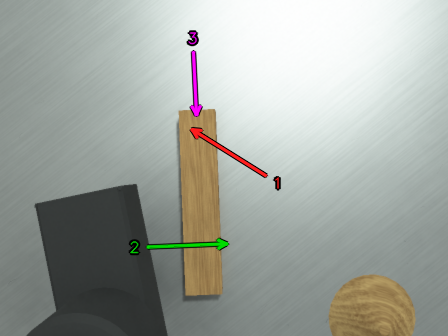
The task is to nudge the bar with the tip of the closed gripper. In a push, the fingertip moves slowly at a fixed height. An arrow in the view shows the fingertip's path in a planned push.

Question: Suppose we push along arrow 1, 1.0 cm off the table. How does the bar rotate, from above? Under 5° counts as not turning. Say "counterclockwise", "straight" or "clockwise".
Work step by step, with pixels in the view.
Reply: The push goes from [265, 175] to [192, 129].
In the view, it goes mostly left.
The center of mass is at [201, 201].
The push's line passes above the center of mass.
Pushing left, above the center of mass, turns it counterclockwise.
Answer: counterclockwise
